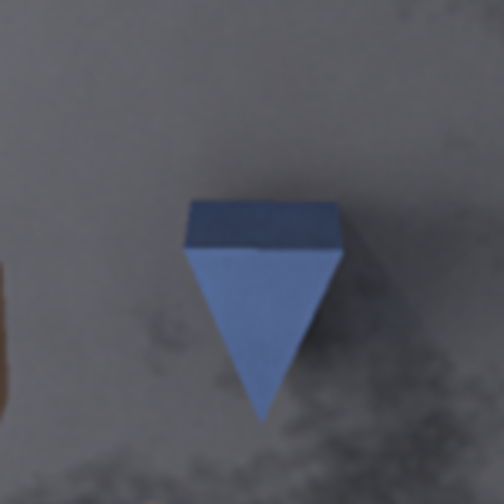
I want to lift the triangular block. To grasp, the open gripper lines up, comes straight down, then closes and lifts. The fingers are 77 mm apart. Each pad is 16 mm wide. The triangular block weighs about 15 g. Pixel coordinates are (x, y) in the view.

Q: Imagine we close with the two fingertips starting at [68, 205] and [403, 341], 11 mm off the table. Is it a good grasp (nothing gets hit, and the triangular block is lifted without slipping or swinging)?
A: Yes.
